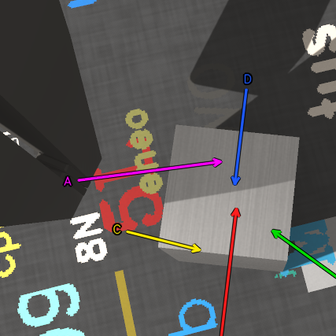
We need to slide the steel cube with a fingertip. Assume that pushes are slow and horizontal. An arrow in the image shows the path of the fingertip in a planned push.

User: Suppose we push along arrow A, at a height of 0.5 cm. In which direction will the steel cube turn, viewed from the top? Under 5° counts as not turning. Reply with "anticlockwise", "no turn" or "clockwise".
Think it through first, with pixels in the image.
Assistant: The push goes from (78, 180) to (220, 161).
In the image, it goes mostly right.
The center of mass is at (233, 204). Projected to the push's height, it's at (235, 212).
The push's line passes above the center of mass.
Pushing right, above the center of mass, turns it clockwise.
Answer: clockwise
